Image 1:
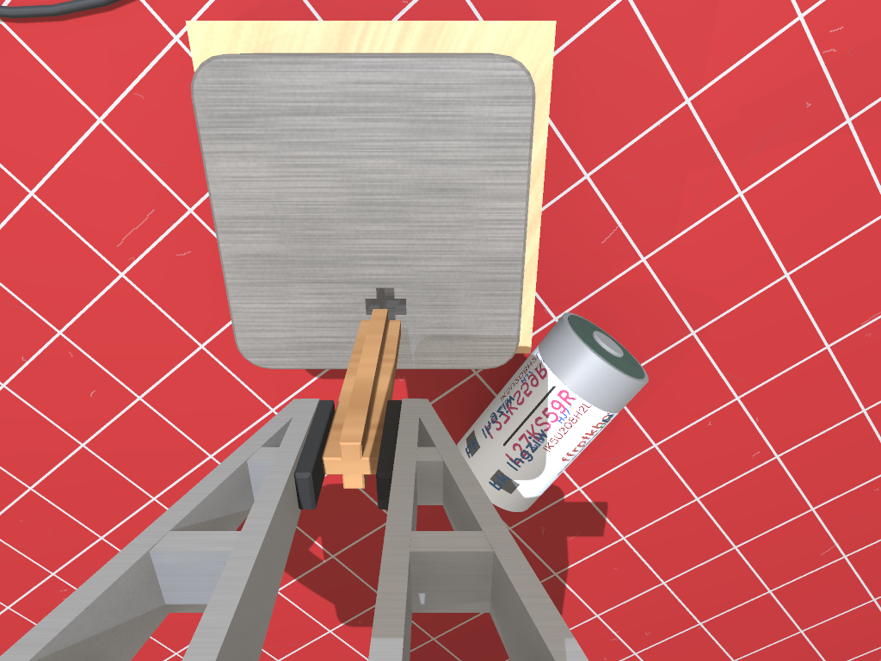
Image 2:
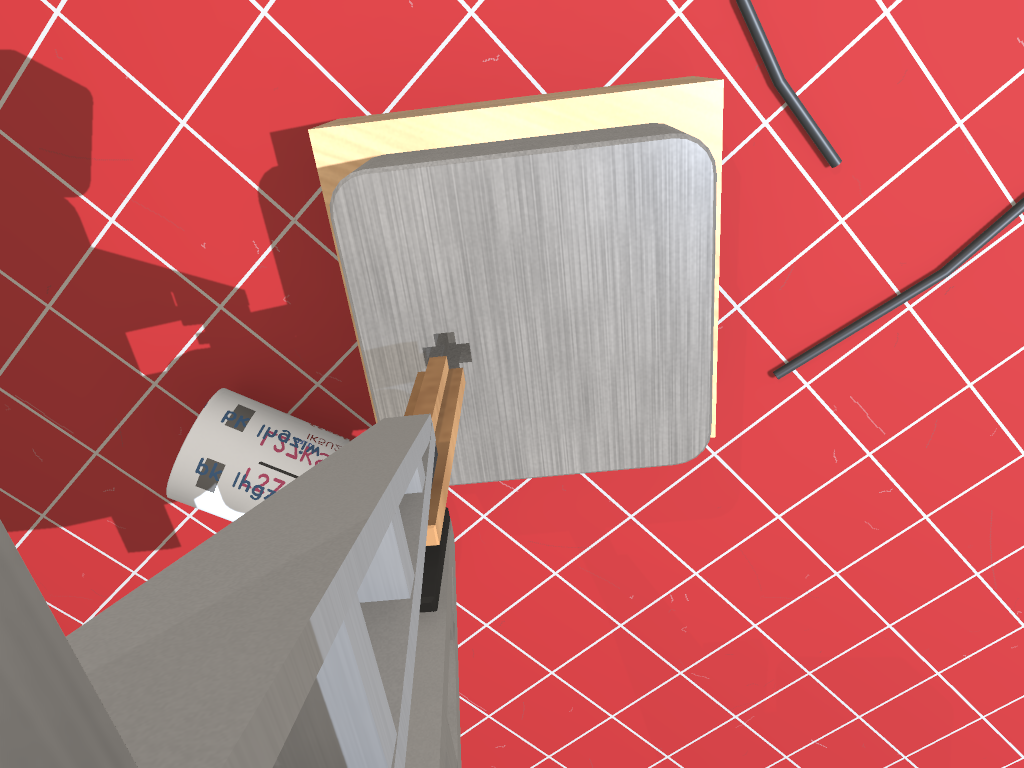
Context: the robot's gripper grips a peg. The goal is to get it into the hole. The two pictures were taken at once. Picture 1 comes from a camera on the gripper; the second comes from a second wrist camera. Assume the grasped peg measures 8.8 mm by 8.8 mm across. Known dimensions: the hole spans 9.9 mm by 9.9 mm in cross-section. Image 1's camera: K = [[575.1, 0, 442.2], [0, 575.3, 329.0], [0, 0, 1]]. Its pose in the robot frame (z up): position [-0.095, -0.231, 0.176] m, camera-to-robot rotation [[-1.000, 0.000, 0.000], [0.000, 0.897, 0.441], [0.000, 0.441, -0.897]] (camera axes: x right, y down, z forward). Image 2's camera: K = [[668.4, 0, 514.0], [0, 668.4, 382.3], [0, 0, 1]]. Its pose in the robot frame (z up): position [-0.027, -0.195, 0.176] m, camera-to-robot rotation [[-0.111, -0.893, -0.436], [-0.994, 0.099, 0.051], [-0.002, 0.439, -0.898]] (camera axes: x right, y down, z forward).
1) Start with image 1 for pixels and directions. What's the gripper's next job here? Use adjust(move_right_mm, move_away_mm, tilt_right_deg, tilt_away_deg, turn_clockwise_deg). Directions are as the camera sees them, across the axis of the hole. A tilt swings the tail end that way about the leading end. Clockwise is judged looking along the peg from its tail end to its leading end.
adjust(0.1, -0.1, 0, 0, 0)
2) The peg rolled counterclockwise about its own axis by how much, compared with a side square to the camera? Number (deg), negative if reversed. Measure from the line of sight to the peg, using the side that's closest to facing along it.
13
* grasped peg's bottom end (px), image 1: [381, 326]
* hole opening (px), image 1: [385, 306]
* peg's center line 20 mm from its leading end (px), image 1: [372, 371]
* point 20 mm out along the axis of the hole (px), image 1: [377, 345]
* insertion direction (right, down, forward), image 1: [0.00, -0.44, 0.90]
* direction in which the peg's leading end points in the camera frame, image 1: [0.00, -0.44, 0.90]
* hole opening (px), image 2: [447, 354]
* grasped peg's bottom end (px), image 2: [441, 376]
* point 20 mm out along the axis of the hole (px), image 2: [437, 398]
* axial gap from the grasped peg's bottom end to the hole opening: 10.8 mm
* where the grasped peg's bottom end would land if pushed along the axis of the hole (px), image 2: [447, 354]
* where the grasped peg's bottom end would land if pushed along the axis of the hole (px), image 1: [385, 306]
